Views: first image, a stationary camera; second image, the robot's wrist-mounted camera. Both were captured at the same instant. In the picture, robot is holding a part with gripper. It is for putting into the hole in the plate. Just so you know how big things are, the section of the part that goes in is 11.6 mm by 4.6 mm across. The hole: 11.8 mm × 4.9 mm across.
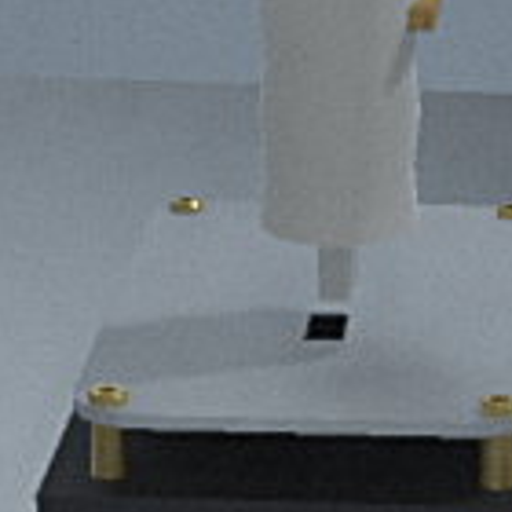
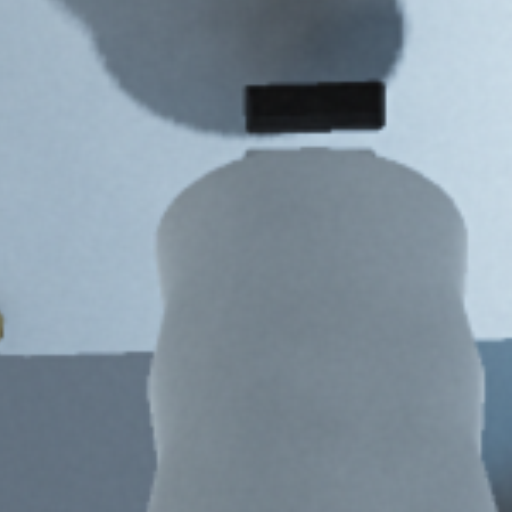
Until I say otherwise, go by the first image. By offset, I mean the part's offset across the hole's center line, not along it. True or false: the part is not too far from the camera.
True

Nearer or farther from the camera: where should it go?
farther
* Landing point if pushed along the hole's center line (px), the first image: (338, 328)
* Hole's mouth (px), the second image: (314, 108)
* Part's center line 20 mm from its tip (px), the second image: (314, 328)
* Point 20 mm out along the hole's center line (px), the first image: (326, 196)
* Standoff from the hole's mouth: 6.0 mm
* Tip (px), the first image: (338, 289)
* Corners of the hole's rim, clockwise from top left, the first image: (313, 314), (345, 314), (340, 339), (307, 338)
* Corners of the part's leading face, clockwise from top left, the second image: (247, 148), (371, 149), (368, 185), (247, 185)
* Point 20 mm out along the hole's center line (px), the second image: (321, 261)

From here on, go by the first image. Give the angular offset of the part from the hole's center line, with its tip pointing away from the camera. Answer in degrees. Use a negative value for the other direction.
0
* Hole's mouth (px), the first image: (326, 326)
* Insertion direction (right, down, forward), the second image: [-0.03, -0.75, 0.67]
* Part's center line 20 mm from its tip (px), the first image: (339, 158)
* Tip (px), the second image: (308, 167)
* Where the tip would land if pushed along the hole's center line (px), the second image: (307, 123)
